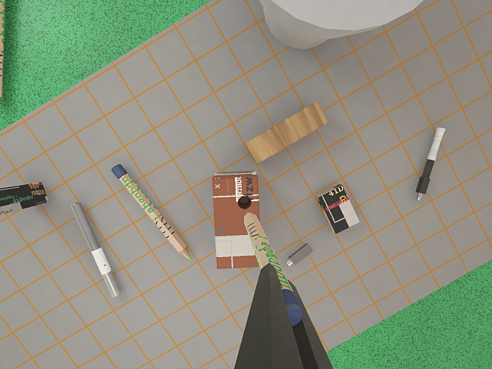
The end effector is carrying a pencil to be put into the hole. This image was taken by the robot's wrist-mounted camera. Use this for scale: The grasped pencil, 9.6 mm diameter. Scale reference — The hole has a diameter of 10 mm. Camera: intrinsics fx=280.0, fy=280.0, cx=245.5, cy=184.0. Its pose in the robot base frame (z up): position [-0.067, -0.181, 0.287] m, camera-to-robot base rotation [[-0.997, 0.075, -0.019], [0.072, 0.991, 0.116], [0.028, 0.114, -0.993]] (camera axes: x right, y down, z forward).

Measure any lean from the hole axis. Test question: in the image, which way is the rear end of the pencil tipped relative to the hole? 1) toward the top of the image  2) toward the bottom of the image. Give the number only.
2
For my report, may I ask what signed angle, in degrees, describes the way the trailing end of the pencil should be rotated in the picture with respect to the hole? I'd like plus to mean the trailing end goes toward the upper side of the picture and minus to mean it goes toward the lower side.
+8°
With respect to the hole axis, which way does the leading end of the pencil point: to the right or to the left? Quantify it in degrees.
6° left
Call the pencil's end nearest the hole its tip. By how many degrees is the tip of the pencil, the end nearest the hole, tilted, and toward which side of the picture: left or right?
6° to the left
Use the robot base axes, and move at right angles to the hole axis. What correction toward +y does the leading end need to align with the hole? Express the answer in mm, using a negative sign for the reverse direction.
-5.6
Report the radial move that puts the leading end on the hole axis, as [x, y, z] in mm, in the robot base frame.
[1.3, -5.6, 0.0]
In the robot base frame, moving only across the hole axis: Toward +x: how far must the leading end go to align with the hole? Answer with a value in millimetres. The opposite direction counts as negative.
1.3
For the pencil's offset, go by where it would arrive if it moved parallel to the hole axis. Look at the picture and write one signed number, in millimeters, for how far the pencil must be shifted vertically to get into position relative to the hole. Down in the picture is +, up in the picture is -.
-5.5 mm
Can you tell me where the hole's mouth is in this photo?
(244,202)
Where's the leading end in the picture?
(247,212)
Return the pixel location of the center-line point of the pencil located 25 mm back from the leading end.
(253,226)
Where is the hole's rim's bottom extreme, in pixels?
(244,209)
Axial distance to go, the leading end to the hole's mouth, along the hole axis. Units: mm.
Unclear when looking along the axis: about 1 to 23 mm. A look from the side would settle it.
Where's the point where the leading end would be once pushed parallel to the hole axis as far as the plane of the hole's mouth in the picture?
(246,209)
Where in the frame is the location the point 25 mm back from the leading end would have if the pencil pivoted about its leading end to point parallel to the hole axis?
(248,220)
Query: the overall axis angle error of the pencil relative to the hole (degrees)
11
